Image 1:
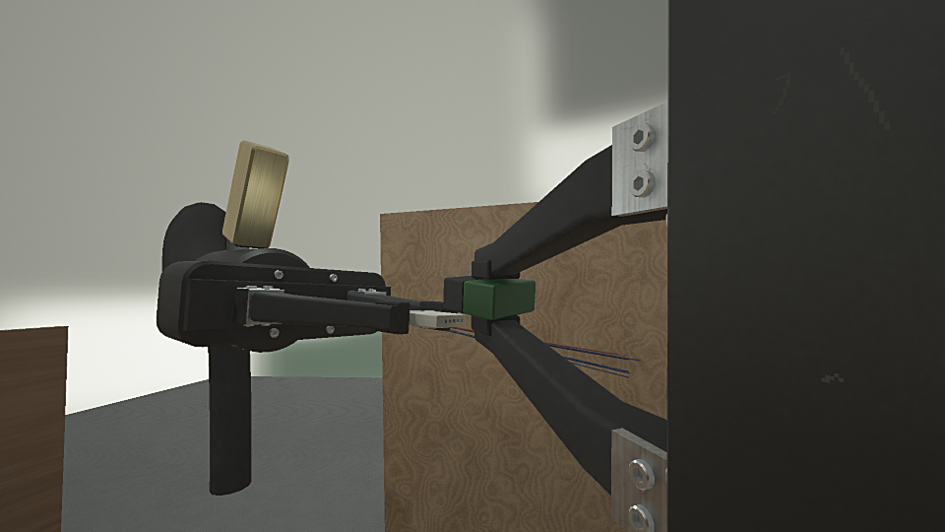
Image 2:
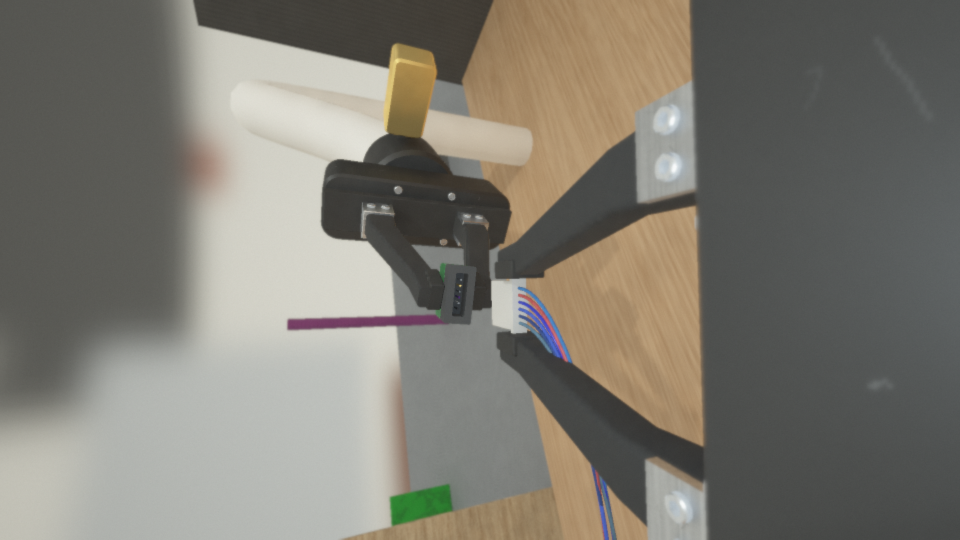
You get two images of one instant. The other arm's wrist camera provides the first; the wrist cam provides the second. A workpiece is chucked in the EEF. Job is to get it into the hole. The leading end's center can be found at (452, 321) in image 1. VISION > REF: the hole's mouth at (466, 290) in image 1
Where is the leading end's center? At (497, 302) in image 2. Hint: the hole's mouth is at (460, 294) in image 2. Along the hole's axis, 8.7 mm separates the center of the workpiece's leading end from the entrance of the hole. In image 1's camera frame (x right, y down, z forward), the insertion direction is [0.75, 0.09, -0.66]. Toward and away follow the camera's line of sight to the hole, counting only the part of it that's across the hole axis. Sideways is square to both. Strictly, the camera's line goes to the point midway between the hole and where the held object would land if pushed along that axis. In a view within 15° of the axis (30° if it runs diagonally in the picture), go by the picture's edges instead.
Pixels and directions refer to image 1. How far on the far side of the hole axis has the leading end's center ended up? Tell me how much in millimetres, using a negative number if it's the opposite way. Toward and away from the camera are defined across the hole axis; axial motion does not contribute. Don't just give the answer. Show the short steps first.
Image 1: leading end at (452, 321), hole at (466, 290)
Image 2: leading end at (497, 302), hole at (460, 294)
Let g be the gap along the axis, d the offset away from image 1's camera, and s the offset downward in image 1
s ≈ 13.0 mm
In image 1 it looks 3.7 mm out along the axis: 0.74 g - 0.67 d + 0.04 s = 3.7
In image 2 it looks -3.7 mm across the axis (down is positive): 0.81 d - 0.58 s = -3.7
Solving: g = 8.6 mm, d = 4.7 mm
Final answer: +4.7
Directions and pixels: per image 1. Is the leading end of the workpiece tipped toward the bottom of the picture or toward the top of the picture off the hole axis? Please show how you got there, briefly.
Leading end at (452, 321)
20 mm back along its center line: (417, 317)
If it were straight, that would be at (420, 313)
The difference has a component of 4.5 px toward the bottom of the picture
At about 2.29 px/mm, that's 4.5 / 2.29 = 2.0 mm
Its tail end leans asin(2.0 / 20) = 6° that way, so its leading end points toward the top of the picture
Final answer: up
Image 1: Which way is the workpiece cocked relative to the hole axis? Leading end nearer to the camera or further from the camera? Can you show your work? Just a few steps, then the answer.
Leading end at (452, 321)
20 mm back along its center line: (417, 317)
If it were straight, that would be at (420, 313)
The difference has a component of 1.7 px nearer to the camera
At about 1.7 px/mm, that's 1.7 / 1.7 = 1.0 mm
Its tail end leans asin(1.0 / 20) = 3° that way, so its leading end points further from the camera
Final answer: further
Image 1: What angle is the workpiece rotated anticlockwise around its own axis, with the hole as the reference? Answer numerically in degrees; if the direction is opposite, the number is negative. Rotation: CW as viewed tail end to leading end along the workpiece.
+7
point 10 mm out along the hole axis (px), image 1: (448, 287)
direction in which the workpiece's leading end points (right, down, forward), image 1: [0.79, 0.00, -0.61]
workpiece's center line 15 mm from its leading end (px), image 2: (512, 304)
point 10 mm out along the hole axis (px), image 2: (465, 297)
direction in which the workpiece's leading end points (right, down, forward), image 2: [-0.36, 0.02, 0.93]
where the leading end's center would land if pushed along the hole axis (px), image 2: (491, 300)
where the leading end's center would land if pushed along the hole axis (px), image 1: (467, 325)
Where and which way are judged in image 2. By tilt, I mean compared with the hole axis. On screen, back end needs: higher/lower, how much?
Lower, 5°
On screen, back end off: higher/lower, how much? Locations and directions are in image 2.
Higher, 5°
